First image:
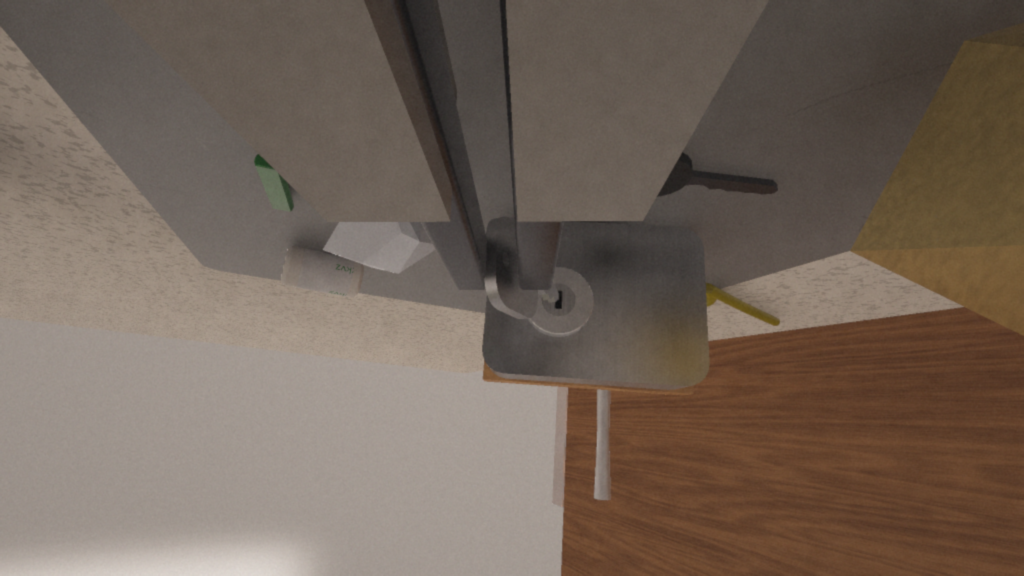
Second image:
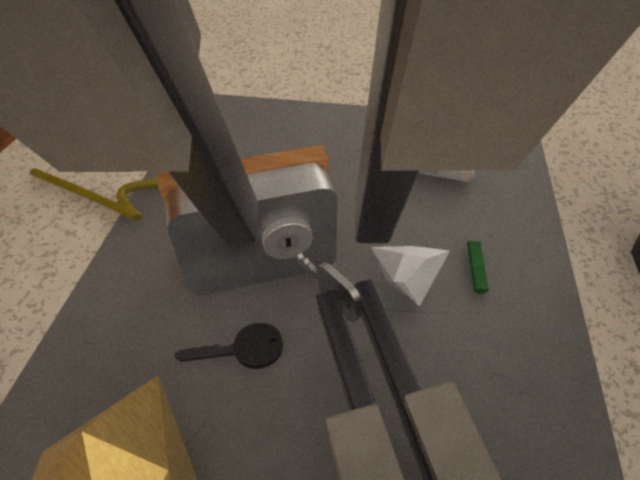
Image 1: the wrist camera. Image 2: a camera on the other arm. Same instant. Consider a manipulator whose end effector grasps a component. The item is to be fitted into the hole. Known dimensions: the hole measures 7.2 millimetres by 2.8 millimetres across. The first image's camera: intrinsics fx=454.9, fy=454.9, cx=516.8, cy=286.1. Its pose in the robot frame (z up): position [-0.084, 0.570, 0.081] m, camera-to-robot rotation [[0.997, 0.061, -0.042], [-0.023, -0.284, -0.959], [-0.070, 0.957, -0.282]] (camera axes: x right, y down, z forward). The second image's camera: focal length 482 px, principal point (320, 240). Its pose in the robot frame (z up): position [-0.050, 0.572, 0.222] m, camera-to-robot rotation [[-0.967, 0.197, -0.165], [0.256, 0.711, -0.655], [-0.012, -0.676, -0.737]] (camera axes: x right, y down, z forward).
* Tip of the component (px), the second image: (296, 254)
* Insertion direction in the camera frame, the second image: [-0.26, -0.71, 0.66]
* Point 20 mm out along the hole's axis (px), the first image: (562, 284)
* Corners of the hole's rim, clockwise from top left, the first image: (555, 290), (562, 290), (561, 309), (554, 308)
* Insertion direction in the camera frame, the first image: [0.02, 0.28, 0.96]
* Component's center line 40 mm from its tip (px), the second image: (350, 303)
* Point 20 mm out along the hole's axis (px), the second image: (297, 271)
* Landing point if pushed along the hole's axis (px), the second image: (291, 239)
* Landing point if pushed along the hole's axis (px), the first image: (553, 304)
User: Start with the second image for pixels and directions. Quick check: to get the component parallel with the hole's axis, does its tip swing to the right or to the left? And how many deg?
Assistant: Right, 25.4 degrees
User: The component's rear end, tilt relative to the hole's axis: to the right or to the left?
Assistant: Right
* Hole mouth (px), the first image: (558, 299)
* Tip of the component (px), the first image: (555, 296)
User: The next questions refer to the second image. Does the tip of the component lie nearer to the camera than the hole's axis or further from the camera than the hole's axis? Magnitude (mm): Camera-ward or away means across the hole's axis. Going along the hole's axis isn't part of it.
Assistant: Nearer, 1.6 mm
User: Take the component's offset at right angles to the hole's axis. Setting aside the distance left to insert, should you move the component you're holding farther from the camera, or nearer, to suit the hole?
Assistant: Farther
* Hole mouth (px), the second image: (288, 242)
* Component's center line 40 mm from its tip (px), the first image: (500, 260)
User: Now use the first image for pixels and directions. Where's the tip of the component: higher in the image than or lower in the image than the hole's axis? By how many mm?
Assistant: Lower, 1.7 mm
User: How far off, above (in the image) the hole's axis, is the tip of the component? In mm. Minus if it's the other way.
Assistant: -1.7
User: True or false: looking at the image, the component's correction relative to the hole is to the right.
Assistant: True
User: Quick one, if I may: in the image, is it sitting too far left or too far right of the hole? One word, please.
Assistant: left
